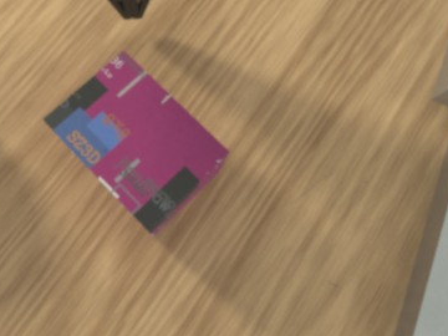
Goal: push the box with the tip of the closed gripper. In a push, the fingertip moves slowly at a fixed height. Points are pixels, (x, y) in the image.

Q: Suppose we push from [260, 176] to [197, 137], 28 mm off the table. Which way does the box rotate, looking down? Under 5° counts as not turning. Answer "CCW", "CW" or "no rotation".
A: CCW
